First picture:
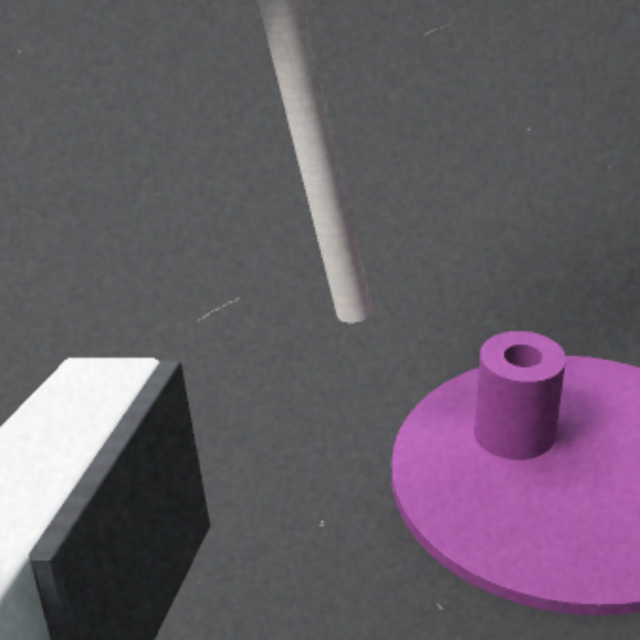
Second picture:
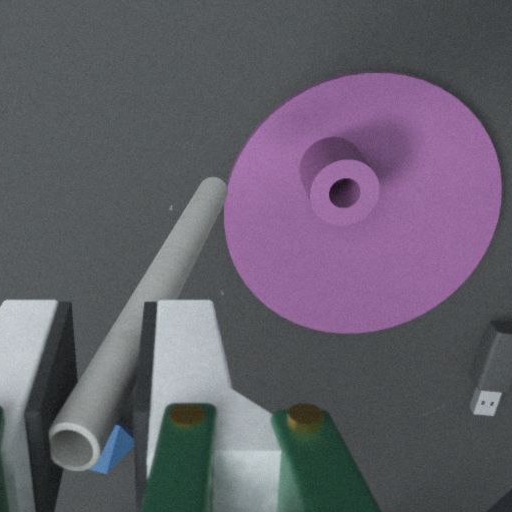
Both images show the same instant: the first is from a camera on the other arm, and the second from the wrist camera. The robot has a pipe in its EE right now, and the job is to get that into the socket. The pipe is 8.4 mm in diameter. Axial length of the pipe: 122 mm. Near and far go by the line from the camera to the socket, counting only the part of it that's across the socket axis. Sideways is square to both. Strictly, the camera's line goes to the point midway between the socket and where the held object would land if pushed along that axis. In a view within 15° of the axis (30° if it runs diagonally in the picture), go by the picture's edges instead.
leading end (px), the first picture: (355, 311)
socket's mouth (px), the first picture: (523, 355)
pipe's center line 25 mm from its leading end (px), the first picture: (333, 220)
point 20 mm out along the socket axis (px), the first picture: (530, 288)
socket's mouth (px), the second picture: (344, 193)
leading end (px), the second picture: (213, 191)
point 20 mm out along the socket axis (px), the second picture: (357, 217)
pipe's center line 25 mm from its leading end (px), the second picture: (197, 220)
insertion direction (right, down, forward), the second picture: [0.00, -0.46, 0.89]
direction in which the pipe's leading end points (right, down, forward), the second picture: [0.20, -0.43, 0.88]
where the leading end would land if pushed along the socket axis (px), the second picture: (211, 174)
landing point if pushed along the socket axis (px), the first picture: (354, 364)

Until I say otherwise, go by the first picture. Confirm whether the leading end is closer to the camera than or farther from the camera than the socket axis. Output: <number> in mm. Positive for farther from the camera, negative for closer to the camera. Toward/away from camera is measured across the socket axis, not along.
-8

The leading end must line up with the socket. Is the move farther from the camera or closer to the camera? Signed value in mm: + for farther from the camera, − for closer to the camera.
8

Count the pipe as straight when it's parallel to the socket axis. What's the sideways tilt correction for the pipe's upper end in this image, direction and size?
Right, 11°

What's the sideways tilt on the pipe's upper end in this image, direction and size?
Left, 11°

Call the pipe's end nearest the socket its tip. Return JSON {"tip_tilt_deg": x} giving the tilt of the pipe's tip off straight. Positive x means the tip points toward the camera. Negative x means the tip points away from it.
{"tip_tilt_deg": -2}

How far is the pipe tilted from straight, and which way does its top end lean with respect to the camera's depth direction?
2 degrees, top end toward the camera
